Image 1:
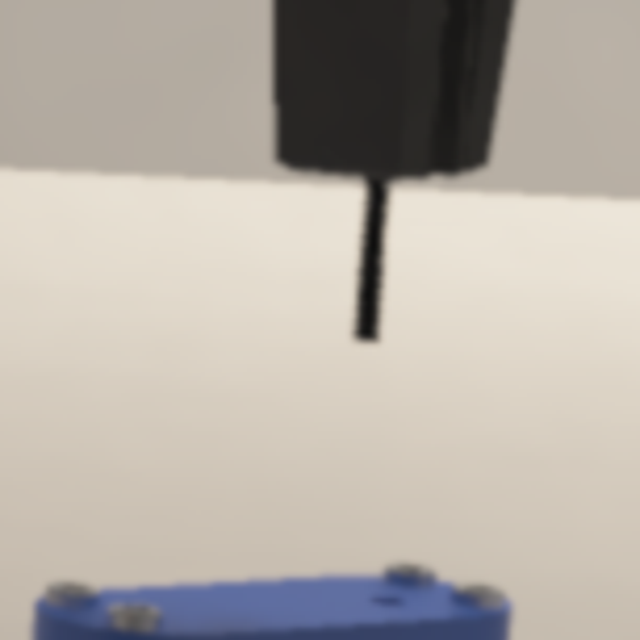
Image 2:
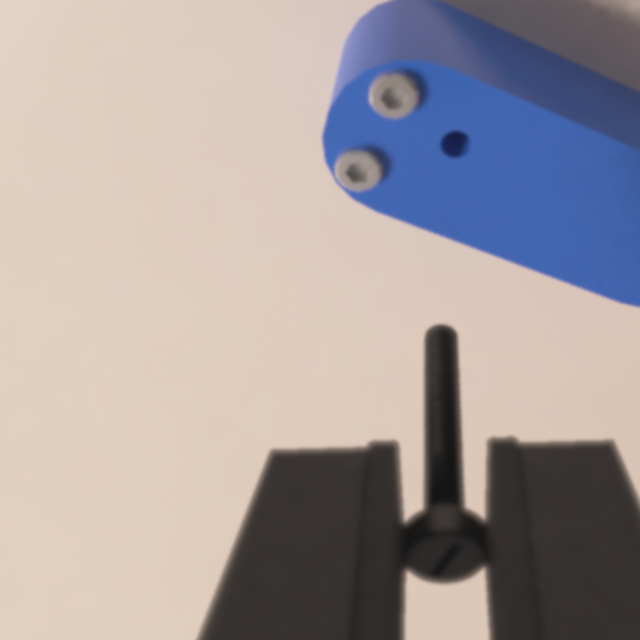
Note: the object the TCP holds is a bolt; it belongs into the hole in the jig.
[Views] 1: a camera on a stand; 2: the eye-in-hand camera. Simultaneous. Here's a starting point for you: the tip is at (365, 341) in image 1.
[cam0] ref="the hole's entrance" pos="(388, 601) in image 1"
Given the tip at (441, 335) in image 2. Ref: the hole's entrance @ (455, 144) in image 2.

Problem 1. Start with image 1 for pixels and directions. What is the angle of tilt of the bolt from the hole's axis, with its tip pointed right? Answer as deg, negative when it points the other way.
0

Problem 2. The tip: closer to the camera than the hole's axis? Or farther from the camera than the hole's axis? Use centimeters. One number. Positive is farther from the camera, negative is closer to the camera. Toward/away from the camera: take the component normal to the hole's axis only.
+0.39

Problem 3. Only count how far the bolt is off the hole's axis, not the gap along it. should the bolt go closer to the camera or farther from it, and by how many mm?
closer to the camera, 3.9 mm

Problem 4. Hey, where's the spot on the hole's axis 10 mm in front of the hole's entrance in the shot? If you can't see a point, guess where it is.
(396, 500)

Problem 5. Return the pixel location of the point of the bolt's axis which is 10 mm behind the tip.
(373, 240)

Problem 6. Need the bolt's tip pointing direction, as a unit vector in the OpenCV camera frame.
[-0.05, 0.99, 0.10]

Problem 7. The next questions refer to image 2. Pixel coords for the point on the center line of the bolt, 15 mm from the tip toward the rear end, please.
(443, 480)

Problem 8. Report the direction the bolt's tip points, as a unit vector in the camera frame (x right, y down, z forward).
[-0.03, -0.53, 0.85]

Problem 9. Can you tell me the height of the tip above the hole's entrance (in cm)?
2.49

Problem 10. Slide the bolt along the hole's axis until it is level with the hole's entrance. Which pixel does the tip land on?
(438, 186)

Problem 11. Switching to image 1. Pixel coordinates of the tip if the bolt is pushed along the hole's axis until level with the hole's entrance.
(346, 589)

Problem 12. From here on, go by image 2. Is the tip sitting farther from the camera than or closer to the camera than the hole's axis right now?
Farther

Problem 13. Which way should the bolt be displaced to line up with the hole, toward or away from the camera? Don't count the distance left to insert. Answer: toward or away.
toward
